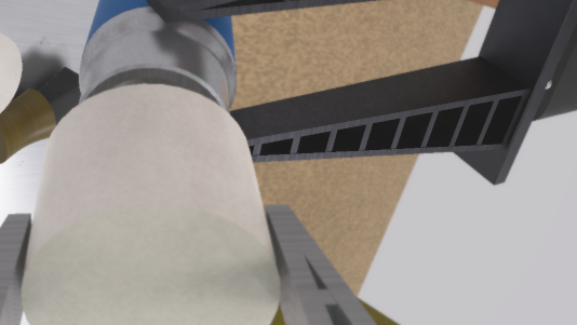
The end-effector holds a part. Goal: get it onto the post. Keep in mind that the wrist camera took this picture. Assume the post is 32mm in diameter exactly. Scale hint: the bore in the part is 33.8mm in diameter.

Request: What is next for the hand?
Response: Tilt the part's back end 5 deg left, pivoting on its leading end. Move the part 1.1 mm away from the camera. Then guide it straight on.
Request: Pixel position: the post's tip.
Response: (151, 132)
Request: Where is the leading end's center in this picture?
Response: (147, 168)
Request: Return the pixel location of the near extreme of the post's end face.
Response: (158, 68)
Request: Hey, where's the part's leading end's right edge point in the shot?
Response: (248, 173)
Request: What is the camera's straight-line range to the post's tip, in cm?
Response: 13.9 cm
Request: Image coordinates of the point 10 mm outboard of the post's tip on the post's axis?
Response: (148, 163)
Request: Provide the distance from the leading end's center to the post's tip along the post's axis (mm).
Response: 12.9 mm
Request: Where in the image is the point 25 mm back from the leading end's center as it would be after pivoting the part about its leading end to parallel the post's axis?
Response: (135, 274)
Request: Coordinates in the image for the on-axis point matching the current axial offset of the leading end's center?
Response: (147, 173)
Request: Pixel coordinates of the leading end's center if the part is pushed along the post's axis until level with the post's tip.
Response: (151, 127)
